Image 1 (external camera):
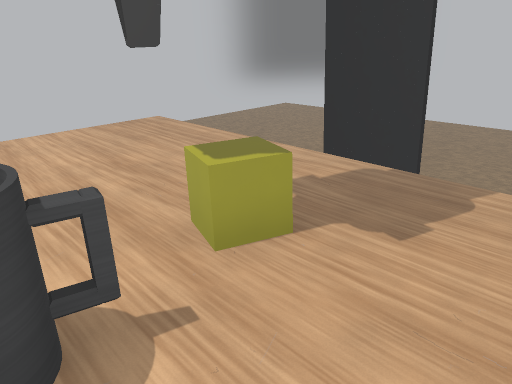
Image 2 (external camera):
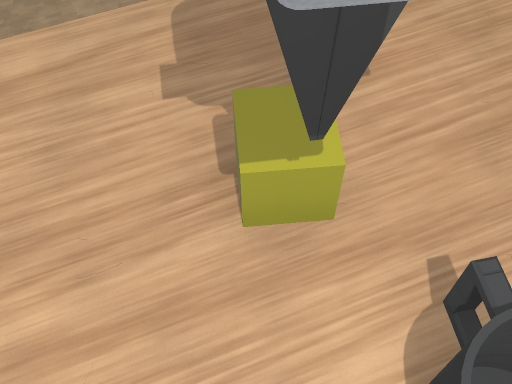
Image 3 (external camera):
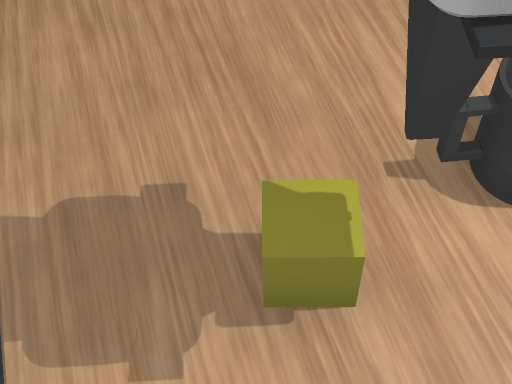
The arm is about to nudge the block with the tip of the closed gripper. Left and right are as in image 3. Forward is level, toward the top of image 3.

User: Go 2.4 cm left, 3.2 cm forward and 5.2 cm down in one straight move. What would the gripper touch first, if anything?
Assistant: Nothing
